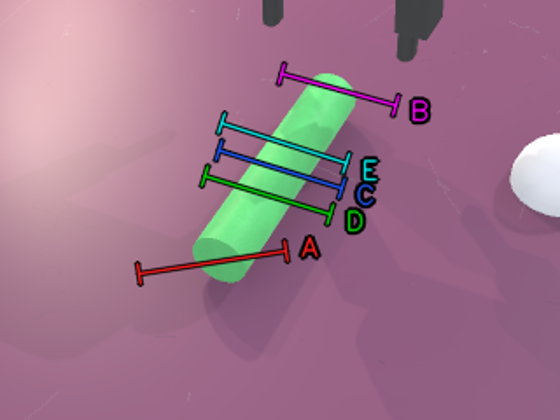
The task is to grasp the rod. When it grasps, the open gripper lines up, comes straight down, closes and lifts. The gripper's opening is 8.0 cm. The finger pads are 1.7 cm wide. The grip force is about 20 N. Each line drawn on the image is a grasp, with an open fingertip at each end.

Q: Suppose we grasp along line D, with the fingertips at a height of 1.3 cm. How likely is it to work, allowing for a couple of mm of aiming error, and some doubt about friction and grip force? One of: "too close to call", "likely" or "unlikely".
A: likely
